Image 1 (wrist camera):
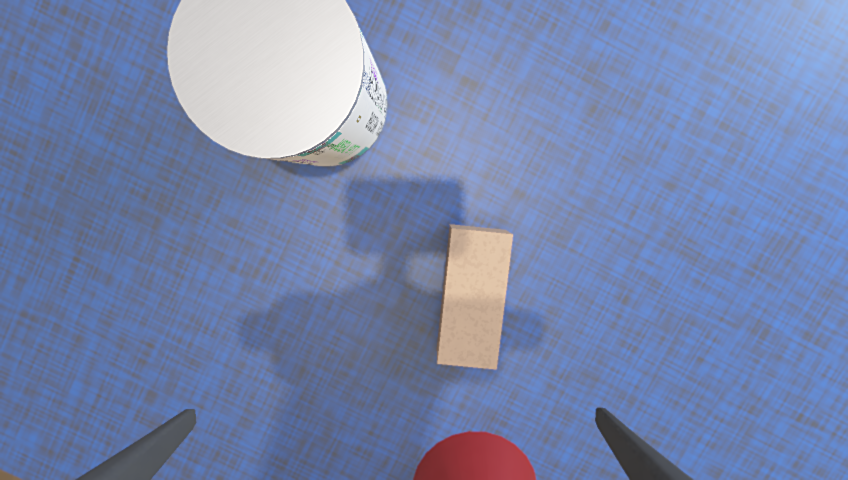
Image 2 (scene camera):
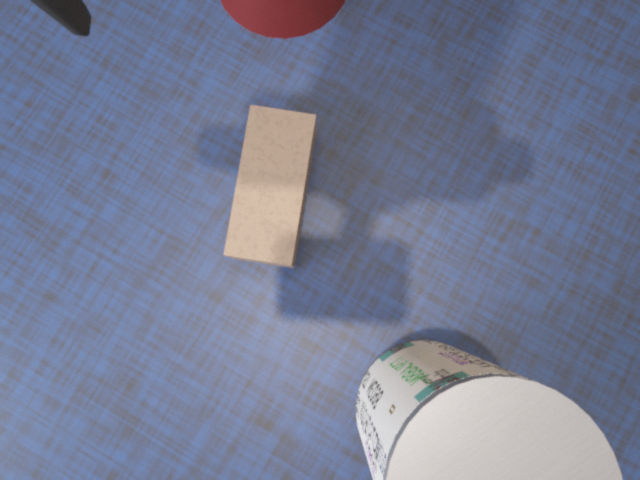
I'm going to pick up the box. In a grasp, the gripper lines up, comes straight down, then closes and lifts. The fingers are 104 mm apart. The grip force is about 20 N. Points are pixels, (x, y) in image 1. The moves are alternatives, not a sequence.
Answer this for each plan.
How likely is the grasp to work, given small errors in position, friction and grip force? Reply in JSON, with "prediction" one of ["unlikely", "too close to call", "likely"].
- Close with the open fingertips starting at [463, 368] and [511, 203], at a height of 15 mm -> {"prediction": "likely"}
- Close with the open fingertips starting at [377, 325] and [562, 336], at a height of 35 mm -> {"prediction": "unlikely"}
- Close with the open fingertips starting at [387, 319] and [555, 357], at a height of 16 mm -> {"prediction": "likely"}
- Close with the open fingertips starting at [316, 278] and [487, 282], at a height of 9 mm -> {"prediction": "unlikely"}
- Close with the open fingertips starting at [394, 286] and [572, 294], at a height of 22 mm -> {"prediction": "likely"}
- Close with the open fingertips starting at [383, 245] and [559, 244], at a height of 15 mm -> {"prediction": "likely"}
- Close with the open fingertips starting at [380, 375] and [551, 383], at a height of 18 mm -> {"prediction": "unlikely"}
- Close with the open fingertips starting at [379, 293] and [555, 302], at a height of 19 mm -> {"prediction": "likely"}
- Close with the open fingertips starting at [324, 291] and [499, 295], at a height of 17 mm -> {"prediction": "too close to call"}
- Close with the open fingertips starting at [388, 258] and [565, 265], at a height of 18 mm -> {"prediction": "likely"}
